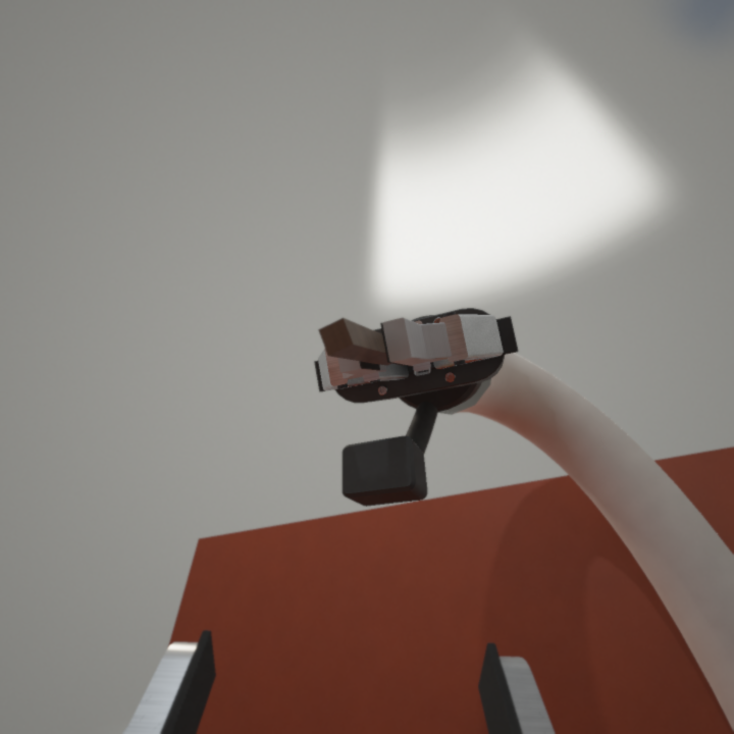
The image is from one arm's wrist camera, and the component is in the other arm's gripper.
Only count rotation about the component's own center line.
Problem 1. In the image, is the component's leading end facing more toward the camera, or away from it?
Toward
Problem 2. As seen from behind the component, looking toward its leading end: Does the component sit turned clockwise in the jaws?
Yes
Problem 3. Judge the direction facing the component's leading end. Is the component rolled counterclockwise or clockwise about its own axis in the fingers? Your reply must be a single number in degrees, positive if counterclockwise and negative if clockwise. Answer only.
11.3
